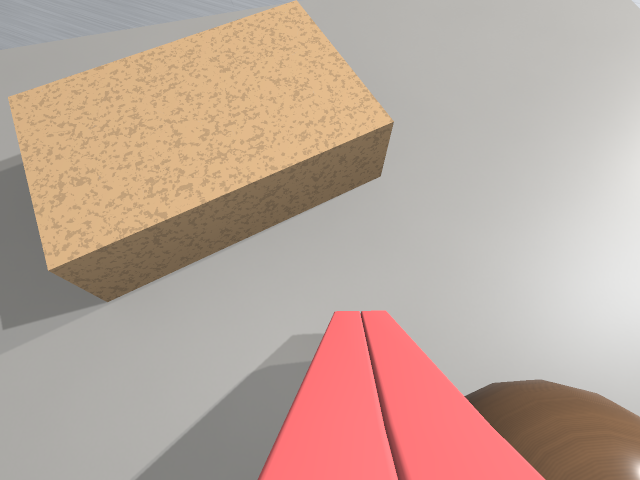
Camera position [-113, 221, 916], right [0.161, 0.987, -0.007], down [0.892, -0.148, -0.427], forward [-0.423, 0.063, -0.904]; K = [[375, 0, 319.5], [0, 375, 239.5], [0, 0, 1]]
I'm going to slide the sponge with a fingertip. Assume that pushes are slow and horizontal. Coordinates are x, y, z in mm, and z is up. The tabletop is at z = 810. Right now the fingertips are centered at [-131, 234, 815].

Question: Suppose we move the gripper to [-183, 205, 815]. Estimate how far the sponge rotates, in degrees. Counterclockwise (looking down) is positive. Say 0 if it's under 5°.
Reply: 0

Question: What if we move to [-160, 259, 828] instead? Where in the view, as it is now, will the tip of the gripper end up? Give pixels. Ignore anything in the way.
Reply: [433, 205]
